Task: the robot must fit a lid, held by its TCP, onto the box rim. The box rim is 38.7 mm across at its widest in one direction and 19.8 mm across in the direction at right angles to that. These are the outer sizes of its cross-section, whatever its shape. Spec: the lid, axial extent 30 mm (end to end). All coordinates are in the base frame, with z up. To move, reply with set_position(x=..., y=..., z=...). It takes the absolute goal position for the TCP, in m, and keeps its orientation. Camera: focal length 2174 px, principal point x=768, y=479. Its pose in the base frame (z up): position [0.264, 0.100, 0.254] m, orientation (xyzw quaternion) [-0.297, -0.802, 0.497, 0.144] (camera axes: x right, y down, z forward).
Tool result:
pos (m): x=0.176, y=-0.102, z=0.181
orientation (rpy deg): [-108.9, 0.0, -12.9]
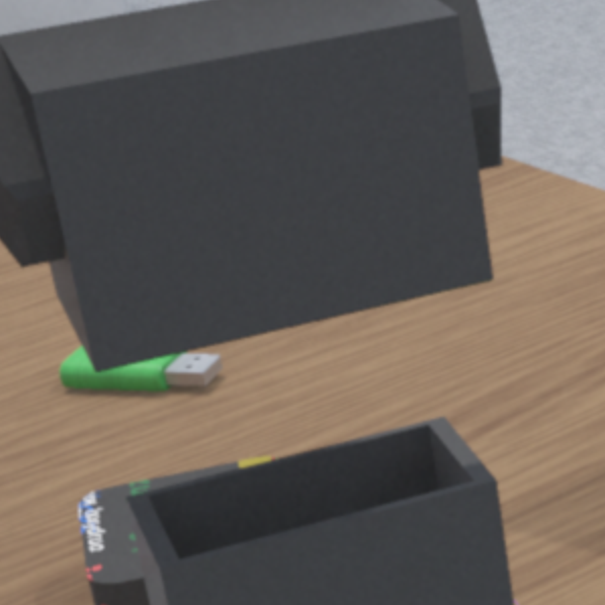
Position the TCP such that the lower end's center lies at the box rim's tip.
set_position(x=0.176, y=-0.102, z=0.156)

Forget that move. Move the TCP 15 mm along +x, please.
set_position(x=0.191, y=-0.102, z=0.181)
